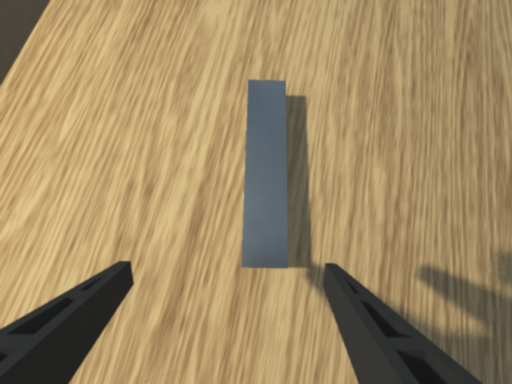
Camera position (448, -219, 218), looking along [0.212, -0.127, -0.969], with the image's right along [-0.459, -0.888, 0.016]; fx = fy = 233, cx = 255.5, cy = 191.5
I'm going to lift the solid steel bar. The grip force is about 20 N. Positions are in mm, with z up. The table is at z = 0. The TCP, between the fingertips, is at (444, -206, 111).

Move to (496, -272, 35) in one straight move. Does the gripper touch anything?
No.

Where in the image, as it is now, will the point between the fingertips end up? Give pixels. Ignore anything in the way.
(282, 168)

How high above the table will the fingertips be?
35 mm

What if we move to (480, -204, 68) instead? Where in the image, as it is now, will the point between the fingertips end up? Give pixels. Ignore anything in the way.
(208, 216)

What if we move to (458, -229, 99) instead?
(261, 224)
